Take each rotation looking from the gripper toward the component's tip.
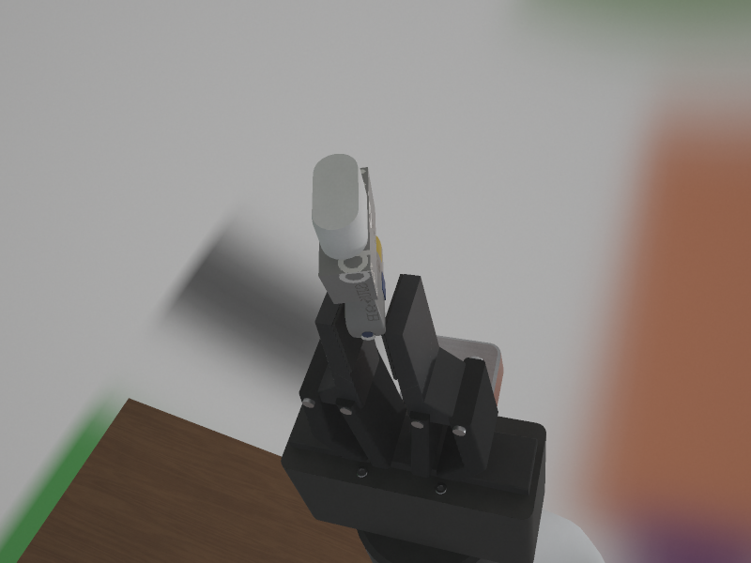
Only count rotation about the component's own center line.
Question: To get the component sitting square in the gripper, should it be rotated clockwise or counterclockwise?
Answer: counterclockwise
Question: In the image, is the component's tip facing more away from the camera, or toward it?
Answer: toward
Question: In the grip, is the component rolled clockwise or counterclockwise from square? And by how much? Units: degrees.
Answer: 17 degrees clockwise
